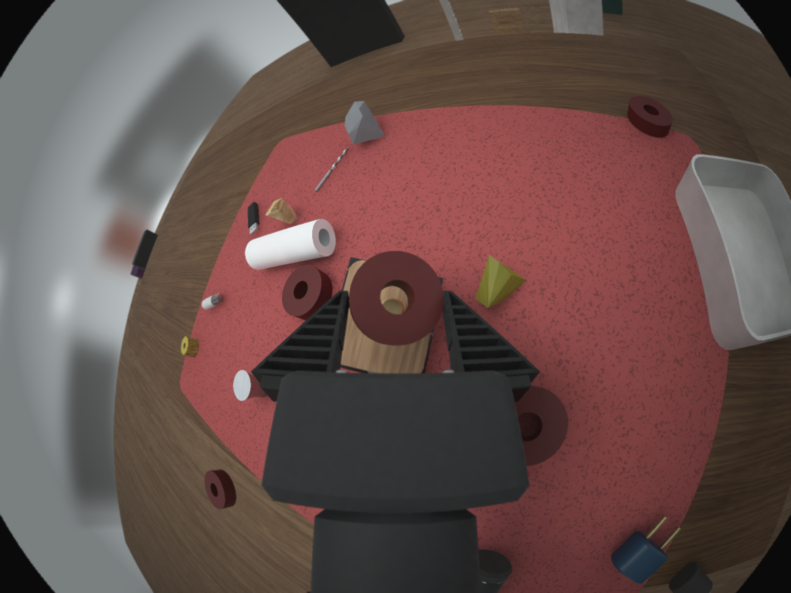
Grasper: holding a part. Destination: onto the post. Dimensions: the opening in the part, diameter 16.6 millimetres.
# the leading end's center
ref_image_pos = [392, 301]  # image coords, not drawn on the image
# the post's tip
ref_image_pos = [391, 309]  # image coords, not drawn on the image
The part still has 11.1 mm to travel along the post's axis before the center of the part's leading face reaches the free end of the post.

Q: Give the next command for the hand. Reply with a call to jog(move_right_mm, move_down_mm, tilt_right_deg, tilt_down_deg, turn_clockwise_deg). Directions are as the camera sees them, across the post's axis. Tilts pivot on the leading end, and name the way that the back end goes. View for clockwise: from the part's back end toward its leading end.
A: jog(0.1, 2.2, -6, -3, 0)
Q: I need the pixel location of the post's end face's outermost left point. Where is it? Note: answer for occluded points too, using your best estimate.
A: [381, 309]
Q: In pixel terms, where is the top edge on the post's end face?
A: [391, 299]
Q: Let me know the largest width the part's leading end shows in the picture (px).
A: 86 px
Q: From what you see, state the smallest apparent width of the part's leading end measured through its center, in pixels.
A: 84 px
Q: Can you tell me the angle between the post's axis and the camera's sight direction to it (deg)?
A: 10 degrees
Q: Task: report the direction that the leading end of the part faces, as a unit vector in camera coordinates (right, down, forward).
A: [-0.17, 0.16, 0.97]
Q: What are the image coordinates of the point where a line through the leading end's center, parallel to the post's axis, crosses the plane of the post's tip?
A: [391, 305]
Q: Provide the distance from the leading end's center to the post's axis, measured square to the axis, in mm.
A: 2.2 mm
